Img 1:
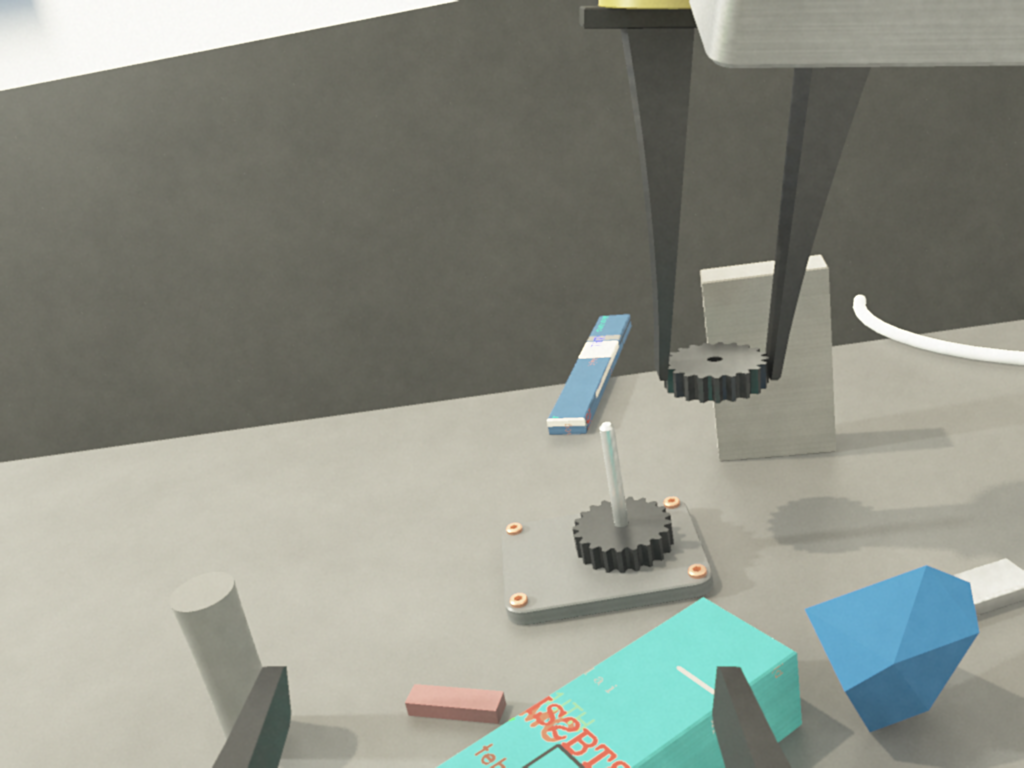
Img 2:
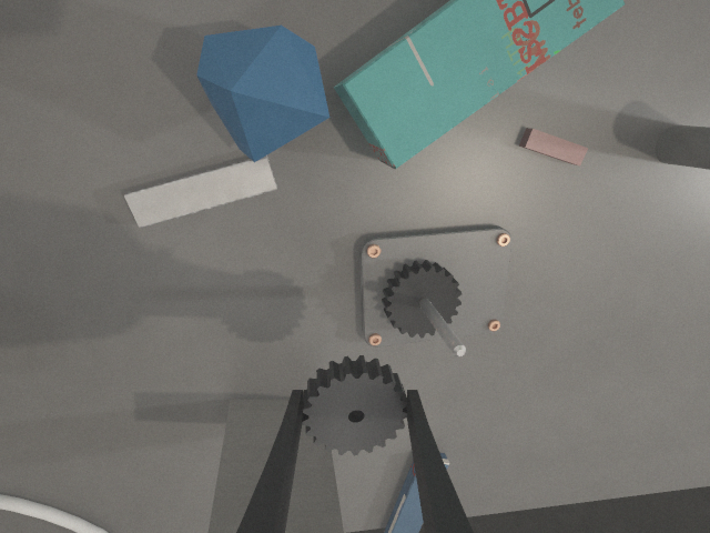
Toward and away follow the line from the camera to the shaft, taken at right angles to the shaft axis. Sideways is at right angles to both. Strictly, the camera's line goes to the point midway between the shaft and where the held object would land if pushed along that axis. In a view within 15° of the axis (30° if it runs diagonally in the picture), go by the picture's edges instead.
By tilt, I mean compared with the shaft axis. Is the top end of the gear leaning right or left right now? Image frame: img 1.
Right

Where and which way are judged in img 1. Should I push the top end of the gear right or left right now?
Left

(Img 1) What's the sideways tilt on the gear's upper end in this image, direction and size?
Right, 3°

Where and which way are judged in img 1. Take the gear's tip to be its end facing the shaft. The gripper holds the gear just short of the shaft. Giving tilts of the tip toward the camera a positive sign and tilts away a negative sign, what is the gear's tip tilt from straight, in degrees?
+3°

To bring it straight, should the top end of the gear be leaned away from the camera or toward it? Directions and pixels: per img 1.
Lean it 3 degrees toward the camera.

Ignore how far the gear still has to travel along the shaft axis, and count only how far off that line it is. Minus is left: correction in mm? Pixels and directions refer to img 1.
-40.6 mm

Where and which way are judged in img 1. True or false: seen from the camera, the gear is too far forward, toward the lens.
False

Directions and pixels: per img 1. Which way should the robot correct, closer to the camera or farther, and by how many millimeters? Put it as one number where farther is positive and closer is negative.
-16.2 mm

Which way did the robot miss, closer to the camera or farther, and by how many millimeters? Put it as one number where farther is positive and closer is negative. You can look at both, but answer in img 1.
+16.2 mm
